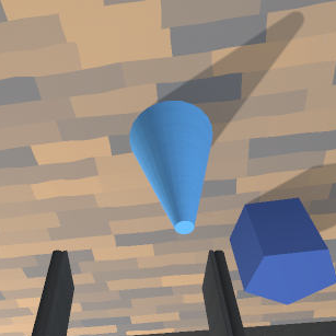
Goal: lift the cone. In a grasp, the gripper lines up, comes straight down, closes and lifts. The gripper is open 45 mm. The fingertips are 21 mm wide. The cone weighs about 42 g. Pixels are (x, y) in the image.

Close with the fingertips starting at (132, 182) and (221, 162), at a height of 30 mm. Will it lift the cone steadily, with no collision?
Yes.
